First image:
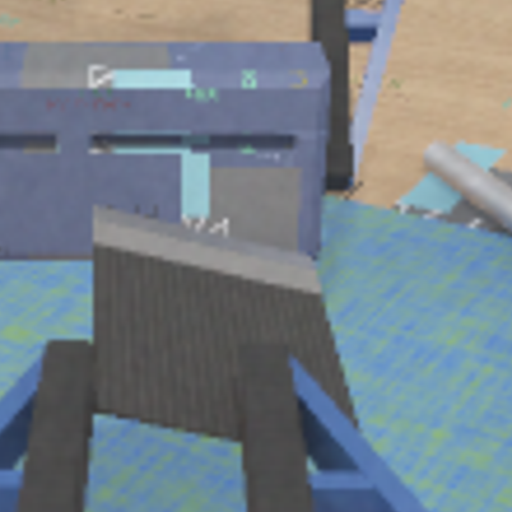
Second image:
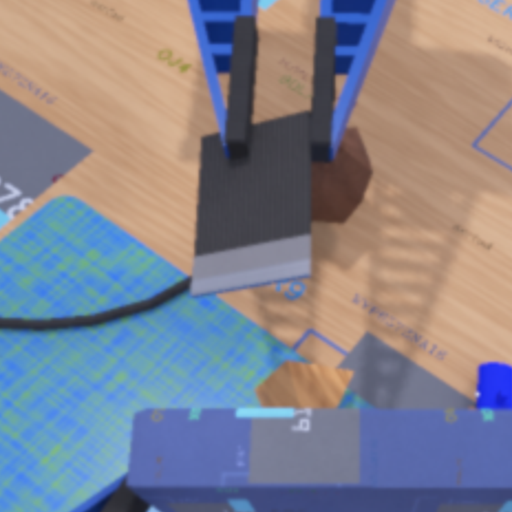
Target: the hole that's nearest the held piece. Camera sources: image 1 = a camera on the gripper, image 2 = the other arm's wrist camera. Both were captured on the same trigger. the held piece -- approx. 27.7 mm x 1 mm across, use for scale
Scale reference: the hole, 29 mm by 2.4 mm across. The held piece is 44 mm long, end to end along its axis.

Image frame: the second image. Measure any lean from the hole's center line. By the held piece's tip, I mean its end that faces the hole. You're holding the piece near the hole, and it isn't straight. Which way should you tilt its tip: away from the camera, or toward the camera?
away
